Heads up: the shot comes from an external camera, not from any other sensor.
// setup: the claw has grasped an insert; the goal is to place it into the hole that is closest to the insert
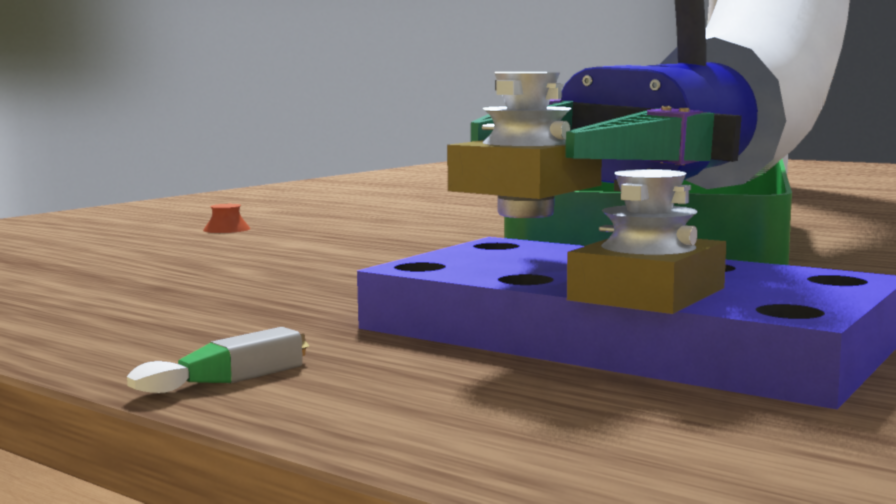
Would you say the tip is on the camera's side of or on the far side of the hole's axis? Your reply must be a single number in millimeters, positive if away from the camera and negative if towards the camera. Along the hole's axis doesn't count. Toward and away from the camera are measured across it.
0.1
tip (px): (525, 214)
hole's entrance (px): (525, 279)
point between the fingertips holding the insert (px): (520, 139)
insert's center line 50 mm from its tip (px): (527, 86)
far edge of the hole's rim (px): (525, 274)
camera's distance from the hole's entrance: 41.2 cm
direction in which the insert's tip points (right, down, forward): [0.00, 0.98, 0.18]
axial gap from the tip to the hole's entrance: 26.4 mm
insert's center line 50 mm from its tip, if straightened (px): (525, 86)
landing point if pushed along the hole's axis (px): (525, 279)
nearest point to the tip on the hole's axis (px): (525, 214)
